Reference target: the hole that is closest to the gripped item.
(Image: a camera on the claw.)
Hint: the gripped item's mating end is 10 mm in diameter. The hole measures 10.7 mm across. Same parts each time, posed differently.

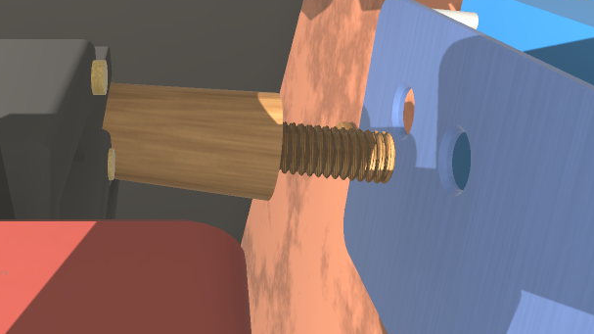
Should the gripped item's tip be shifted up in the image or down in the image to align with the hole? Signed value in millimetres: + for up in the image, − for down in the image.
+1

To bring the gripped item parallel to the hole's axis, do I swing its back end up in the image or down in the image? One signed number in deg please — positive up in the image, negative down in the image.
-1.2

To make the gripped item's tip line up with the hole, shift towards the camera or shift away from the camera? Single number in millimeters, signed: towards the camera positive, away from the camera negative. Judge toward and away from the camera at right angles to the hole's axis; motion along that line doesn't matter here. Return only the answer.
+7

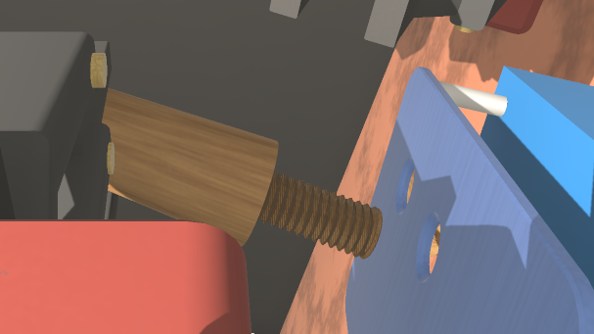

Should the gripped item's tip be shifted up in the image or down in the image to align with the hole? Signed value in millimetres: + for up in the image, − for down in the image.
0

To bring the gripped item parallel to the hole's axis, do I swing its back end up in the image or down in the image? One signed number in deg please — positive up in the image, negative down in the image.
-5.7

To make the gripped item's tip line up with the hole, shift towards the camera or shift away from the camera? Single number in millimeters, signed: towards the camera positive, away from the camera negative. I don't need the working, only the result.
0

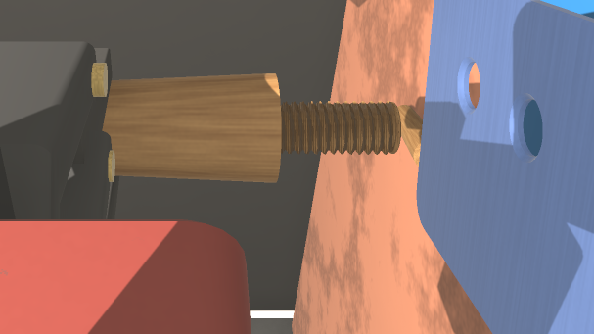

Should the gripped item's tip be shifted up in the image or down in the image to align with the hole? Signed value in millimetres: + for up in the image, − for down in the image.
0

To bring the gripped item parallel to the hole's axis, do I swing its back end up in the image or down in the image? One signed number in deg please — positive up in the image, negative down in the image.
0.0

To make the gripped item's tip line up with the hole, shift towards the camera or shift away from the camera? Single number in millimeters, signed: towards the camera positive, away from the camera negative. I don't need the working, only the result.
0

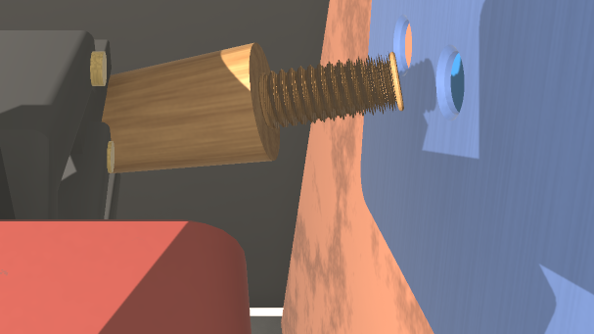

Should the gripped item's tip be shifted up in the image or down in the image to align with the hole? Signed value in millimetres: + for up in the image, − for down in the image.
0

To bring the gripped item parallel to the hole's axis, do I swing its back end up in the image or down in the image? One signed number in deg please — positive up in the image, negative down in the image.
+9.0

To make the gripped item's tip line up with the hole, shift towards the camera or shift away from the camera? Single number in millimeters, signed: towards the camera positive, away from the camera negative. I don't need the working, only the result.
-6

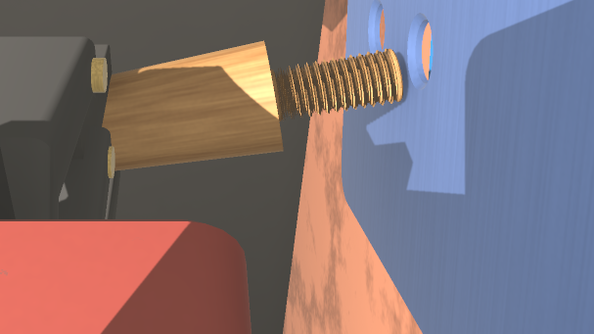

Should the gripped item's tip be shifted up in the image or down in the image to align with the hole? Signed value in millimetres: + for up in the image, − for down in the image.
+4

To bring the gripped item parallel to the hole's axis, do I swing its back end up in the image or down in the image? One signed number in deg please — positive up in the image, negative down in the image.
+9.7

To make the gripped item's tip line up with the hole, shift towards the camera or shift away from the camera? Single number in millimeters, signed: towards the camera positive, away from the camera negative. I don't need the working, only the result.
+8

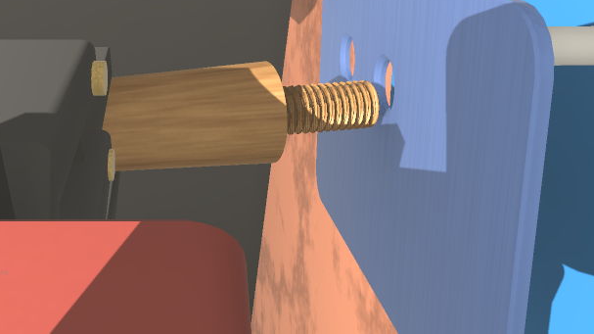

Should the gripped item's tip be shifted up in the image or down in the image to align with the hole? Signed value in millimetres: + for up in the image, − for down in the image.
+4

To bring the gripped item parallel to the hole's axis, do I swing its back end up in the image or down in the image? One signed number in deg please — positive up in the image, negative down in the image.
+3.1

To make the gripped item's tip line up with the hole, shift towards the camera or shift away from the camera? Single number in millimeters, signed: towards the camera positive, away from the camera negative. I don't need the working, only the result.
+2

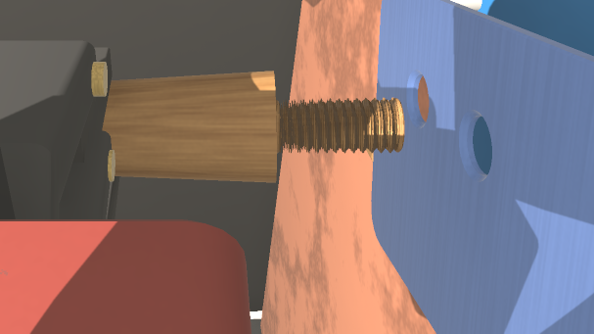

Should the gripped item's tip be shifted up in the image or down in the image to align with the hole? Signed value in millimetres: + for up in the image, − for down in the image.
-4

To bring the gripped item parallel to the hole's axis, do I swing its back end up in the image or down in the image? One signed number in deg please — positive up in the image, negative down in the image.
-2.0
